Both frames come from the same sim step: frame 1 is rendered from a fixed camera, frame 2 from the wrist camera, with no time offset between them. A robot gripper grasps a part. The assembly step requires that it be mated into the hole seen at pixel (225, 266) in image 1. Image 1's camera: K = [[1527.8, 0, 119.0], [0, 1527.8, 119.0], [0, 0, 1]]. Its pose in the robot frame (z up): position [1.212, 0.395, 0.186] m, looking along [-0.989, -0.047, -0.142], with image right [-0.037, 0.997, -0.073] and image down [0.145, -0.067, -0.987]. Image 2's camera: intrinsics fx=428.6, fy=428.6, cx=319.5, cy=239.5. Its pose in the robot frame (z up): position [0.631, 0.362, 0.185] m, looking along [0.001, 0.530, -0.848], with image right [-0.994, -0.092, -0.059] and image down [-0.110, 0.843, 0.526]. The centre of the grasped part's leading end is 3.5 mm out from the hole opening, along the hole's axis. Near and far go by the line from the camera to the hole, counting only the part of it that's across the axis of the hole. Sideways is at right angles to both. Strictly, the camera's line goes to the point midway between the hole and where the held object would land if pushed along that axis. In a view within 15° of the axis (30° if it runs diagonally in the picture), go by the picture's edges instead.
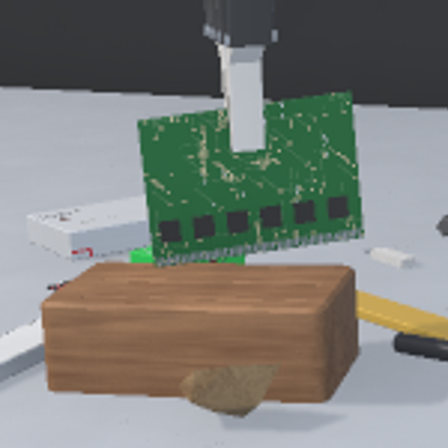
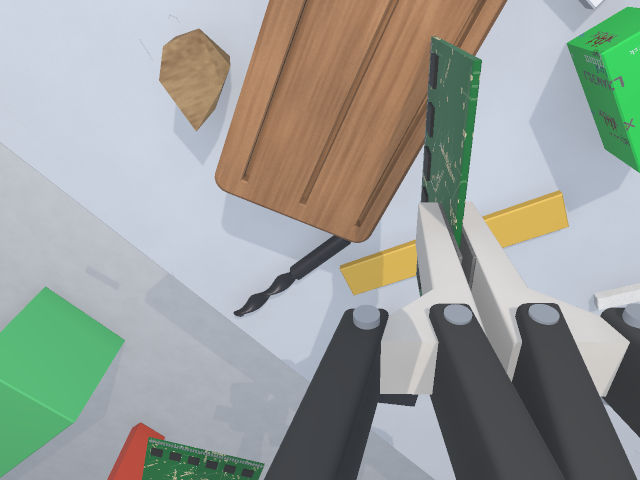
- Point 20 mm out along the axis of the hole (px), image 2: (421, 146)
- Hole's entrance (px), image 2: (413, 127)
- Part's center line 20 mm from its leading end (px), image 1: (254, 205)
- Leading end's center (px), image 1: (259, 252)

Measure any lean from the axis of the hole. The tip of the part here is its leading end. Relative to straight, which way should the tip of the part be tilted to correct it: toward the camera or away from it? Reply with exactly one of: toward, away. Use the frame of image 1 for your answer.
toward

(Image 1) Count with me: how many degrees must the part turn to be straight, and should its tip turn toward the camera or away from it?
2 degrees, toward the camera.

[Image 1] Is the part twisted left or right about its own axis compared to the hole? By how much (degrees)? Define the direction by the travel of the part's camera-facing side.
Right, 26°

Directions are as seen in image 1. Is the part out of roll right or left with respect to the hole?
Right
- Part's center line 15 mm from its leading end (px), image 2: (430, 187)
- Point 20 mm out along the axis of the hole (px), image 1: (222, 218)

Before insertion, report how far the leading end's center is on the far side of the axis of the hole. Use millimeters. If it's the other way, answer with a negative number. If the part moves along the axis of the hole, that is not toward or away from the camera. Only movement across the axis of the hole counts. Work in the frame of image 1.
7.1
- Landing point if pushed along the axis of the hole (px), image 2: (423, 167)
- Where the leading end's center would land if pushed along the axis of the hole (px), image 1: (260, 260)

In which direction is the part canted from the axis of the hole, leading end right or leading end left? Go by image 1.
Right
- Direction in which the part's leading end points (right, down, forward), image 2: [0.10, -0.49, 0.87]
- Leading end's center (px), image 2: (424, 171)
